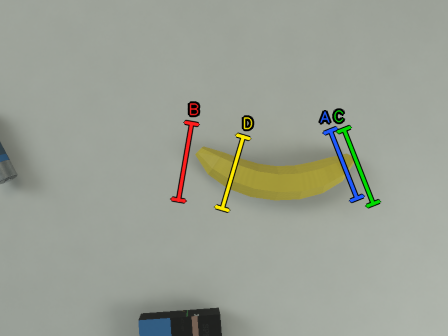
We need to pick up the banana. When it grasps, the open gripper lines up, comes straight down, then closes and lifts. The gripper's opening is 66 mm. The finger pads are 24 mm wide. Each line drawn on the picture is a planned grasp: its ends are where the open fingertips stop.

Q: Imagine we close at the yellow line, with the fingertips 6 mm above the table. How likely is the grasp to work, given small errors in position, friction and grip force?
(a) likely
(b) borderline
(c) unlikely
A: a
